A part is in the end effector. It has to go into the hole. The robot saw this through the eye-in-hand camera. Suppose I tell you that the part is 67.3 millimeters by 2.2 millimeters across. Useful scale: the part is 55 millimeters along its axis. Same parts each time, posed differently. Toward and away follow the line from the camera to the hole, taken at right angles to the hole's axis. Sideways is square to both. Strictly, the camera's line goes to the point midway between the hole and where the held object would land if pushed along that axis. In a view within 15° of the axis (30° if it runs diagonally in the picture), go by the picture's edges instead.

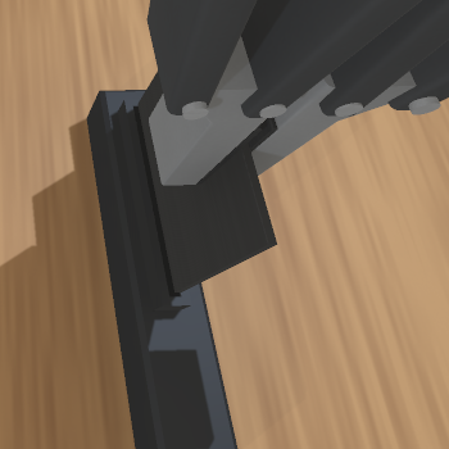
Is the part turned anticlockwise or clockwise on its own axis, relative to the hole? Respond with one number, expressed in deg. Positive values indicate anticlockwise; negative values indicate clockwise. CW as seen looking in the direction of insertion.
0
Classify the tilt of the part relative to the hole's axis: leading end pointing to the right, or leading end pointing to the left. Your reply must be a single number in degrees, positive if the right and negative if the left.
0
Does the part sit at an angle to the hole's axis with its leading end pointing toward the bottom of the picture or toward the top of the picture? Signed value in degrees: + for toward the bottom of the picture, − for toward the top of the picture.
0
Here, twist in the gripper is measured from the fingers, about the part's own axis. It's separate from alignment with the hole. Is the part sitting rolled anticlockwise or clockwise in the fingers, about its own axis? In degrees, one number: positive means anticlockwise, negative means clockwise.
0

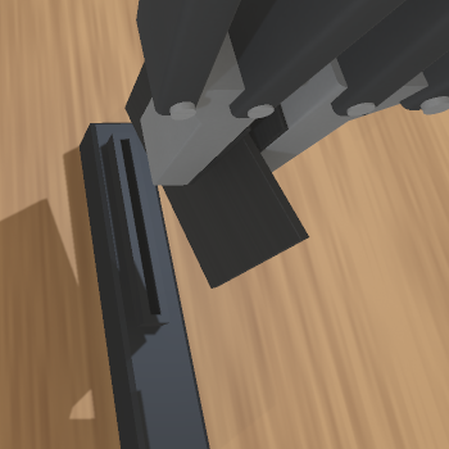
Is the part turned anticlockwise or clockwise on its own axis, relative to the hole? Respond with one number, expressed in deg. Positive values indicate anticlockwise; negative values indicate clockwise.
14
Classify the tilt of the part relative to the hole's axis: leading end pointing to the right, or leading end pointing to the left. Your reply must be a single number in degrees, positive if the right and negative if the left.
4
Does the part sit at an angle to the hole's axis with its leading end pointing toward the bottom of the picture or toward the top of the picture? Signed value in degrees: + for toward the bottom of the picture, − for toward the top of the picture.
0
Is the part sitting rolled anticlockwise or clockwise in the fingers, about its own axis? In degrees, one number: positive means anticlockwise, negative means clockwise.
14

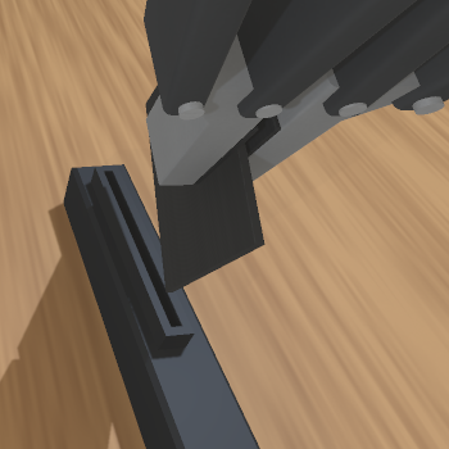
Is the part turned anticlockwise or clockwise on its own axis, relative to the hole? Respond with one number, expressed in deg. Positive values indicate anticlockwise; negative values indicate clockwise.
-9
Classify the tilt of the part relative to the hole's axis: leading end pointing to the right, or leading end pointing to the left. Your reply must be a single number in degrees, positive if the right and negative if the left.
-10
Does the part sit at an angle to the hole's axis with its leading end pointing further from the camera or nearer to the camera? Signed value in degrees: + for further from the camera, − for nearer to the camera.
19
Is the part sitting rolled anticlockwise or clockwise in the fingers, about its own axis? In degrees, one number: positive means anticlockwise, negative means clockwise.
-5

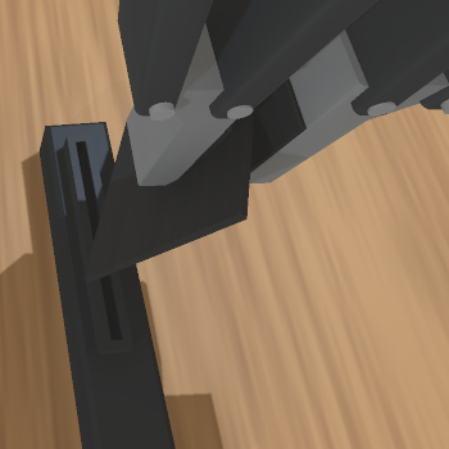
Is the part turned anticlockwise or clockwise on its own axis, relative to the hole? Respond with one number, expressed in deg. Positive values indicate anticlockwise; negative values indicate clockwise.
-28
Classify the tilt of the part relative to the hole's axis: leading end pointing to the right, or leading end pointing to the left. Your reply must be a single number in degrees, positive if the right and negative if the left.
-20
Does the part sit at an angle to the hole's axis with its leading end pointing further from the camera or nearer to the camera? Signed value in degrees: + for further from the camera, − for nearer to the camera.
-18
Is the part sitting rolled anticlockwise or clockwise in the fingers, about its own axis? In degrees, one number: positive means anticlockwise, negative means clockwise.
-26

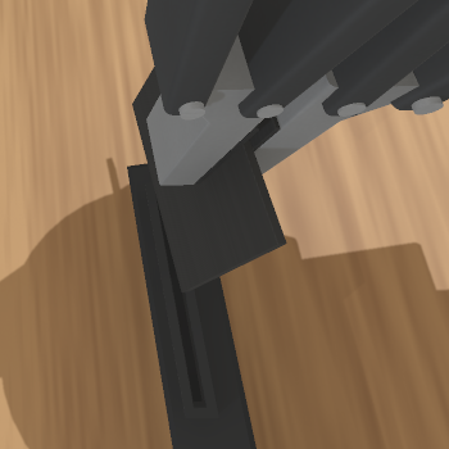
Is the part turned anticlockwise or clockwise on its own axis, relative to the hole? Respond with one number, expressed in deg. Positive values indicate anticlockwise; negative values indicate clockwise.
4
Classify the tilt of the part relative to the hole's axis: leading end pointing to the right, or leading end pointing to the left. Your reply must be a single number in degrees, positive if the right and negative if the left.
-20
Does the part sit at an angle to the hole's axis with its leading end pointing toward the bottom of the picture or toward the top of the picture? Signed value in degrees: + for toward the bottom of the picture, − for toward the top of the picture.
5
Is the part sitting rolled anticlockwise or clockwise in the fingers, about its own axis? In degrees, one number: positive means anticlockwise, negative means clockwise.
4

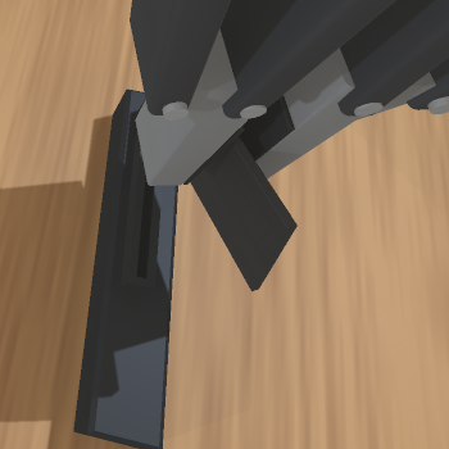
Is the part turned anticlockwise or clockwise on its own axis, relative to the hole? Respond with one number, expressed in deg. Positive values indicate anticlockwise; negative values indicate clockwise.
28
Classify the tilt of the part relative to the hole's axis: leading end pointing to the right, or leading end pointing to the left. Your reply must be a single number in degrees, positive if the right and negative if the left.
18
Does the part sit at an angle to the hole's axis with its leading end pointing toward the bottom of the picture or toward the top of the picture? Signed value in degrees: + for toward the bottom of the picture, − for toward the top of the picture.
4
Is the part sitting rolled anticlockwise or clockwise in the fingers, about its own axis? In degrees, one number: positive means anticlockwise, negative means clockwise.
13

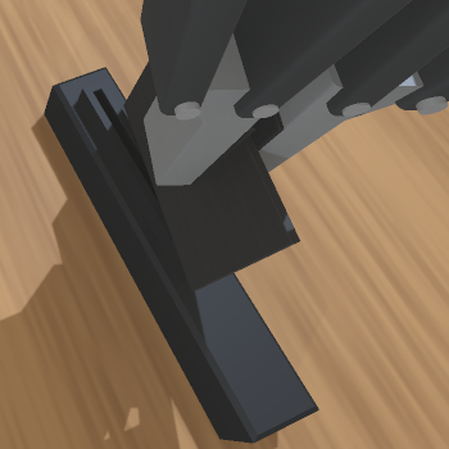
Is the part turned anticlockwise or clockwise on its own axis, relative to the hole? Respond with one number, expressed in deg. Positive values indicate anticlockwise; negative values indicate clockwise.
-11
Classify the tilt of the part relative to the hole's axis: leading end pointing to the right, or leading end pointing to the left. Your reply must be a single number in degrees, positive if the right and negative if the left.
0
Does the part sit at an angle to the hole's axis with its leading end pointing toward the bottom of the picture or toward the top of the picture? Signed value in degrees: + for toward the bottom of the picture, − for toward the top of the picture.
0
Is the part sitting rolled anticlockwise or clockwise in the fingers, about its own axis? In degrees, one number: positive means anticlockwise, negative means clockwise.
9
